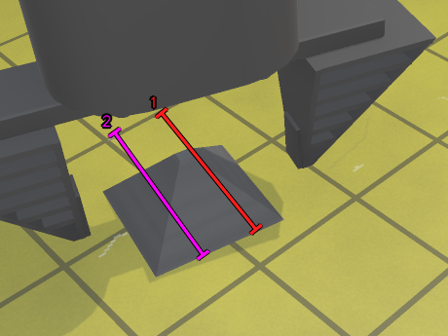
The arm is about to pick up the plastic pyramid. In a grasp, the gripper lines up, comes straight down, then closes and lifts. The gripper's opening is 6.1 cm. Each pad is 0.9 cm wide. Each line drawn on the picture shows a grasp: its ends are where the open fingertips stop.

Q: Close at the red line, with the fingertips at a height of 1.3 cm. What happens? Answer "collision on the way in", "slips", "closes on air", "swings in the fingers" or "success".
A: slips
